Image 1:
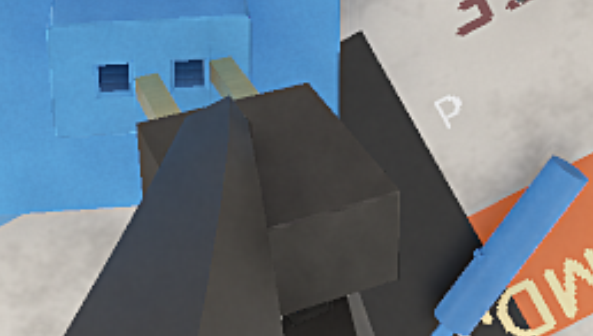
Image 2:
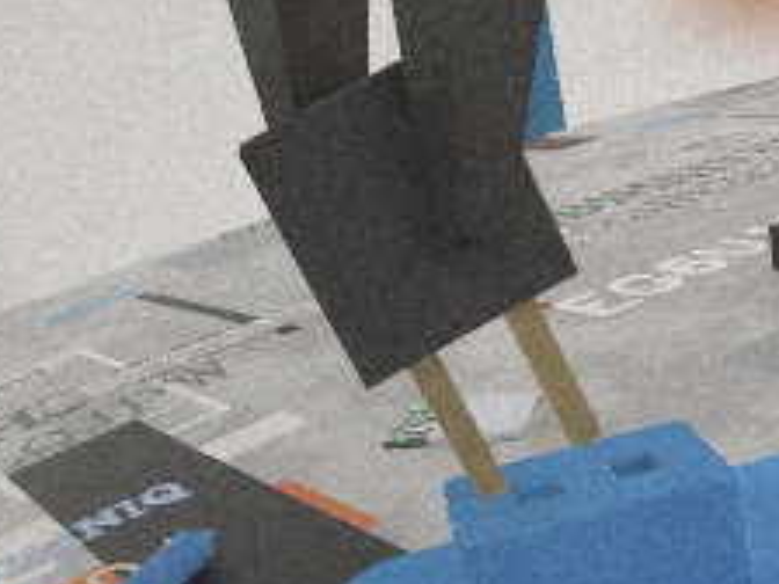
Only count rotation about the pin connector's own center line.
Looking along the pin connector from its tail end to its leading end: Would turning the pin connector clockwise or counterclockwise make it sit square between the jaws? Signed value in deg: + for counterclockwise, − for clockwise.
28

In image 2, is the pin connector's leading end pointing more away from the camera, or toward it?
away

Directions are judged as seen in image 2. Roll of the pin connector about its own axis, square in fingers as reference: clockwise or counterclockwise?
clockwise
